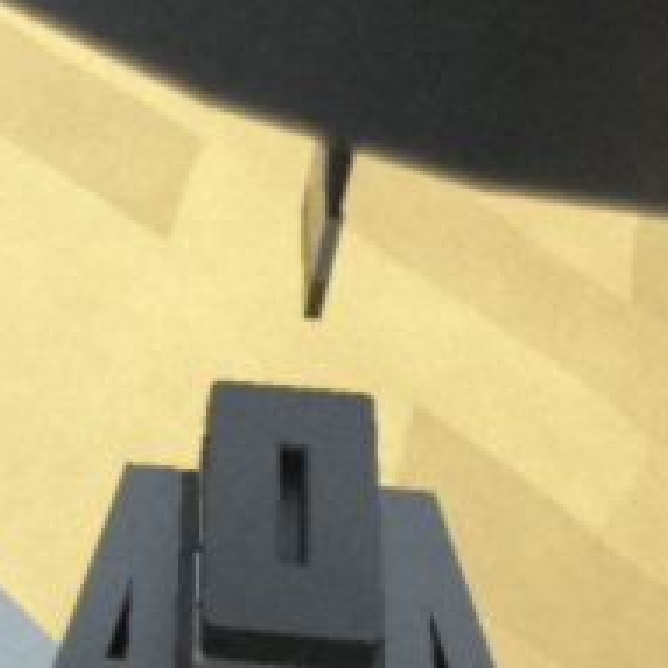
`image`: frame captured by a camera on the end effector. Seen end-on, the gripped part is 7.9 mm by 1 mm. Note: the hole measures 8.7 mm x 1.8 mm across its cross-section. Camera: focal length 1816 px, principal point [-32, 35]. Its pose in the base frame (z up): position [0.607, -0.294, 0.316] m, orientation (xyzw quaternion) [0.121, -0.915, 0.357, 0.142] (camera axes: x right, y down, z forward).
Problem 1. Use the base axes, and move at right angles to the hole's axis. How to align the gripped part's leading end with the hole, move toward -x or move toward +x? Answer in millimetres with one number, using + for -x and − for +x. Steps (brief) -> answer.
Move to the right ≈ 2.2 mm, along [-0.92, 0.19, 0.35]
Move further from the camera ≈ -3.7 mm, along [-0.17, -0.98, 0.09]
x: 2.2 × -0.92 + -3.7 × -0.17 = -1.4 mm
Final answer: 1.4

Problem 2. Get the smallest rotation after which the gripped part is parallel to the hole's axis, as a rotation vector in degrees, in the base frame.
[0, 0, 0]

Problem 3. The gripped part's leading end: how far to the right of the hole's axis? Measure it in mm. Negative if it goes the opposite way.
-2.2

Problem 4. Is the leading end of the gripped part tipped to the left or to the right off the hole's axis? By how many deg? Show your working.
Leading end at [310, 265]
10 mm back along its center line: [332, 163]
If it were straight, that would be at [331, 162]
The difference has a component of 0.5 px to the right
At about 17.91 px/mm, that's 0.5 / 17.91 = 0.0 mm
Its back end leans asin(0.0 / 10) = 0° that way
Final answer: 0°

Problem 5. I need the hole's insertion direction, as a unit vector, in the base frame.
[-0.36, -0.02, -0.93]

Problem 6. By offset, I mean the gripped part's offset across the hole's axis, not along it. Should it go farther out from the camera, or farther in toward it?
Farther in toward the camera, 3.7 mm.

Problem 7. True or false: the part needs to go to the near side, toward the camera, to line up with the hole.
True

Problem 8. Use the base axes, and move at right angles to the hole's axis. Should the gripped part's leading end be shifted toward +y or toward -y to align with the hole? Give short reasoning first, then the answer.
Move to the right ≈ 2.2 mm, along [-0.92, 0.19, 0.35]
Move further from the camera ≈ -3.7 mm, along [-0.17, -0.98, 0.09]
y: 2.2 × 0.19 + -3.7 × -0.98 = 4.0 mm
Final answer: +y
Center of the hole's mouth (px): [293, 503]
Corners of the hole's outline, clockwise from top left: [279, 445], [305, 448], [307, 563], [279, 561]
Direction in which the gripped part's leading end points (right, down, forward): [0.01, 0.68, 0.74]
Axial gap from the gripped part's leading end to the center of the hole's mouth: 21.9 mm
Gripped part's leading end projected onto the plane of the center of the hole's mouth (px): [271, 448]
